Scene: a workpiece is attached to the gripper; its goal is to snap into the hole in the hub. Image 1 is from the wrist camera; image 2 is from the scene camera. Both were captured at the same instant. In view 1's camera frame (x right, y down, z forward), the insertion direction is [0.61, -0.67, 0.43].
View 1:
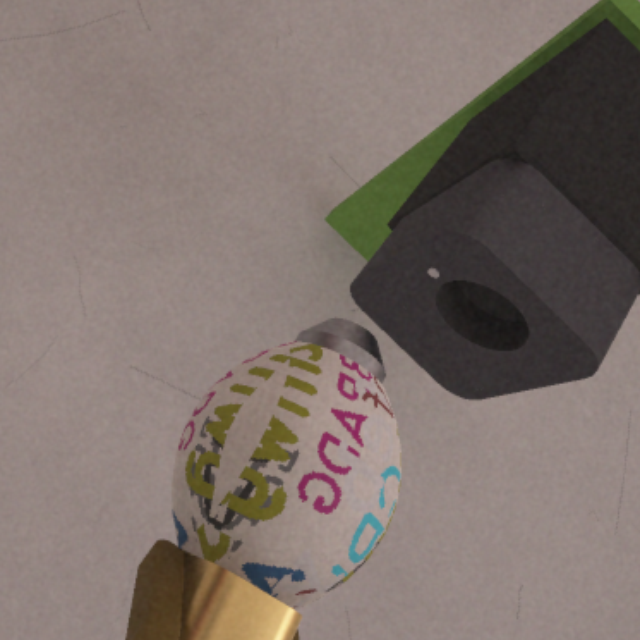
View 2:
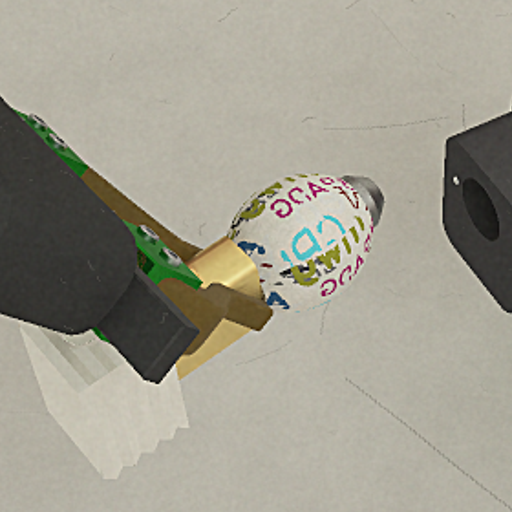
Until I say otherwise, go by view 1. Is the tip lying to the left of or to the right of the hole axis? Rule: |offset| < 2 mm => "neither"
Left
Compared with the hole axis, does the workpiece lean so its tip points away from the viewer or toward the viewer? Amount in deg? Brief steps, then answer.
If it were straight, the workpiece would be seen about 62° from end-on
It's seen about 67° from end-on
Its tail end leans 67 - 62 = 5° away from the viewer, so its tip points toward the viewer
Answer: Toward, 5 degrees
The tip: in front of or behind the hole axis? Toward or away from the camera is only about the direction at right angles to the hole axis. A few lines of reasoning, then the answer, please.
View 1: tip at [351, 333], hole at [480, 316]
View 2: tip at [373, 191], hole at [480, 209]
Let g be the gap along the axis, d the offset away from view 1's camera, and s the offset to the right in view 1
s ≈ -15.7 mm
In view 1 it looks 13.0 mm out along the axis: 0.82 g + 0.57 d + 0.04 s = 13.0
In view 2 it looks -15.1 mm across the axis (down is positive): 0.81 d + 0.58 s = -15.1
Solving: g = 21.8 mm, d = -7.4 mm
Answer: In front
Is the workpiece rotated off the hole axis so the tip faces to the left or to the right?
Left
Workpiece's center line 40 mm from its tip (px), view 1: [239, 567]
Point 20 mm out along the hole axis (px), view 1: [425, 400]
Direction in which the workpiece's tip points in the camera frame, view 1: [0.47, -0.80, 0.38]
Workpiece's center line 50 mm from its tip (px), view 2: [217, 297]
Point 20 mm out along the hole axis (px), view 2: [412, 239]
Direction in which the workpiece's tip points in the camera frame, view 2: [0.78, -0.50, 0.38]
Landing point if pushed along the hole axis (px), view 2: [445, 161]
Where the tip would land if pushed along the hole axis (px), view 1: [417, 246]
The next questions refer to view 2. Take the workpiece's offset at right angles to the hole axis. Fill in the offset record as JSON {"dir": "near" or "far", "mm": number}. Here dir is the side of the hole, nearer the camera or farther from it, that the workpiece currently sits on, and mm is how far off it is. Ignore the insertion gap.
{"dir": "far", "mm": 8.8}
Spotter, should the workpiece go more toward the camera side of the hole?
Yes
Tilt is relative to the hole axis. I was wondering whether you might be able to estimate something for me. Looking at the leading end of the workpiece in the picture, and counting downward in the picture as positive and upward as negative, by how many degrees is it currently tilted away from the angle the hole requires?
-10°
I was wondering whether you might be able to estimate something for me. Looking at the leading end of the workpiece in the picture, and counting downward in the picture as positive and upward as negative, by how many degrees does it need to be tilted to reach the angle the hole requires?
+10°
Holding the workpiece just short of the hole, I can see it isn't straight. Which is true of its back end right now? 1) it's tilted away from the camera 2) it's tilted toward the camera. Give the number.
2
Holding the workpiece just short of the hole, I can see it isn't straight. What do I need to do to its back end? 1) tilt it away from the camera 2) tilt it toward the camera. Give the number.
1
